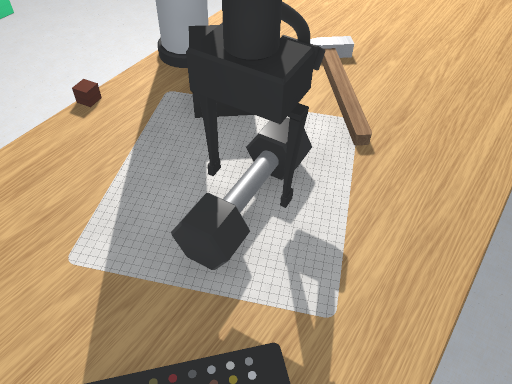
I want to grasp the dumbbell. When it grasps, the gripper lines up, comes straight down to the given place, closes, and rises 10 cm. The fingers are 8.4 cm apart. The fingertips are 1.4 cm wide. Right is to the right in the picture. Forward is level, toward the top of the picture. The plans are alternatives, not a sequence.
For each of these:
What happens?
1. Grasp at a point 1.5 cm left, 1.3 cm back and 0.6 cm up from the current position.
It slips out of the fingers as they lift.
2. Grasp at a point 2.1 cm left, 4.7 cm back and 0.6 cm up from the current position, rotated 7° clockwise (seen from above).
It slips out of the fingers as they lift.
